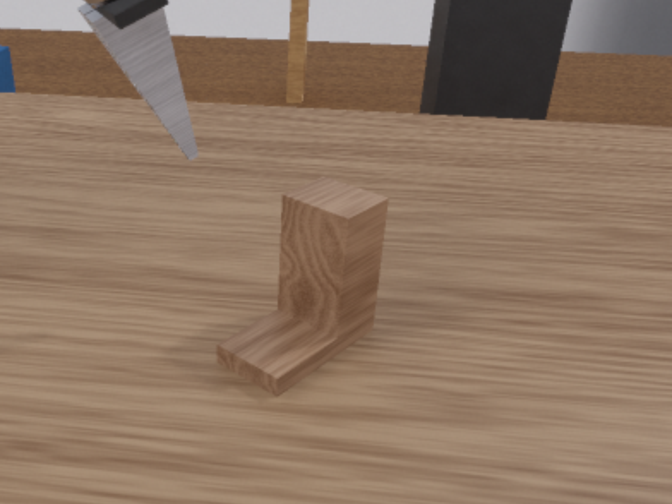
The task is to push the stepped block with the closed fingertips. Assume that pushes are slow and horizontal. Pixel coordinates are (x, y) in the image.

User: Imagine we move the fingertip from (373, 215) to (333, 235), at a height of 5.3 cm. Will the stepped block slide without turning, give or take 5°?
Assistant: Yes
